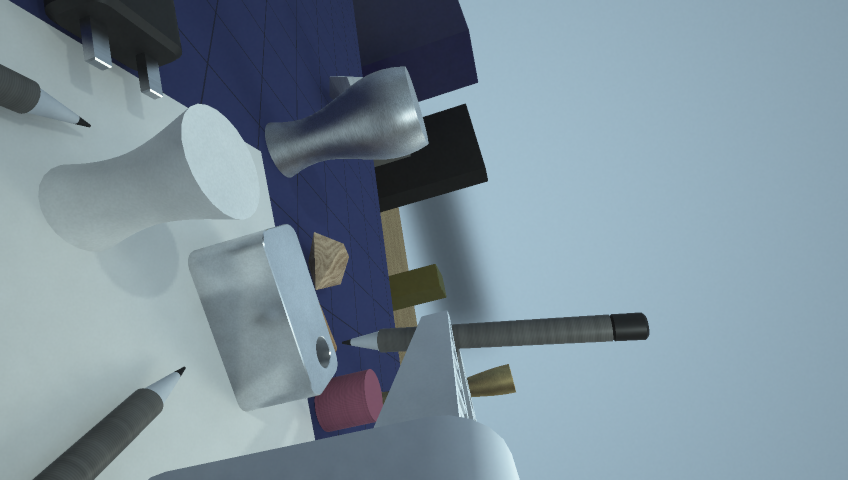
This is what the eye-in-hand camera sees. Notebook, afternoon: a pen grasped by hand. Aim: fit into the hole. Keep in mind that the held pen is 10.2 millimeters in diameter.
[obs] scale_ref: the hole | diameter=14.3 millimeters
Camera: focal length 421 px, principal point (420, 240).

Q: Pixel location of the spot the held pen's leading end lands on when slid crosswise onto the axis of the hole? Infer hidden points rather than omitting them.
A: (344, 346)
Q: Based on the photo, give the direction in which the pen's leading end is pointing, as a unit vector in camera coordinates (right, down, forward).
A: [-0.96, 0.11, 0.26]
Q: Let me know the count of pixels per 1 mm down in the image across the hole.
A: 2.2
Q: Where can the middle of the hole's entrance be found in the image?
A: (323, 352)
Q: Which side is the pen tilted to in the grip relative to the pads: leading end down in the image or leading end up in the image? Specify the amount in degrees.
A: up, 5°
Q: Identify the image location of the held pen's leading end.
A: (342, 342)
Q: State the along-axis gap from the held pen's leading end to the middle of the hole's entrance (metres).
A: 0.010 m
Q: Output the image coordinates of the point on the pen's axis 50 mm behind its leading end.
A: (449, 336)
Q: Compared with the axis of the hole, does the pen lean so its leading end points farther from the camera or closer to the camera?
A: farther
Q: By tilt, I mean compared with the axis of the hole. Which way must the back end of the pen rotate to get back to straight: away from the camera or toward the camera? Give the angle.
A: Away from the camera, 5°
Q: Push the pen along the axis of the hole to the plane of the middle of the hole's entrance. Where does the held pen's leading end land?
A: (321, 347)
